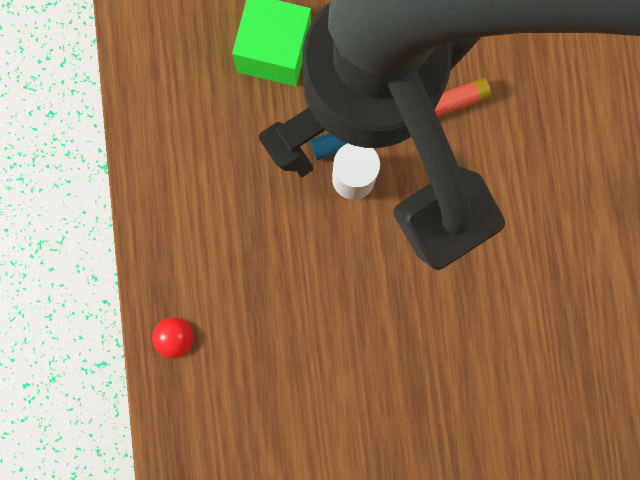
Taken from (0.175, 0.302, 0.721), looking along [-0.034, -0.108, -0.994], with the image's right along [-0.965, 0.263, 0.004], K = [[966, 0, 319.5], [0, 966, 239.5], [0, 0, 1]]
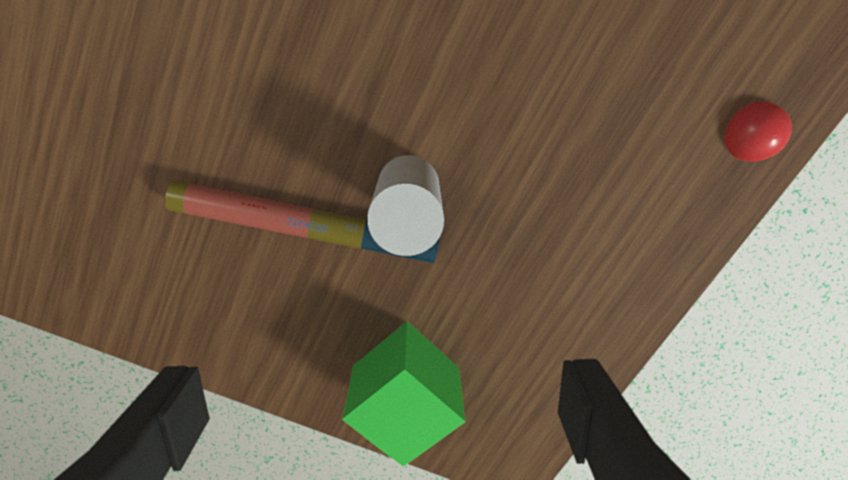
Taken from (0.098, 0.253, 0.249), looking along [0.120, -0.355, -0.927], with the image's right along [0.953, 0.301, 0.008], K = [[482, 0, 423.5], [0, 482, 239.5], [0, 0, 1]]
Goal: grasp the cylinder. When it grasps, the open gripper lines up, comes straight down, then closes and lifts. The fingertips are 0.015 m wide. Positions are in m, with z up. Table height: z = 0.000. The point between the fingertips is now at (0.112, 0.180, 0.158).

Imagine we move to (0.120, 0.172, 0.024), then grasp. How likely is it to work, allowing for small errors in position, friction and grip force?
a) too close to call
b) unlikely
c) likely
a
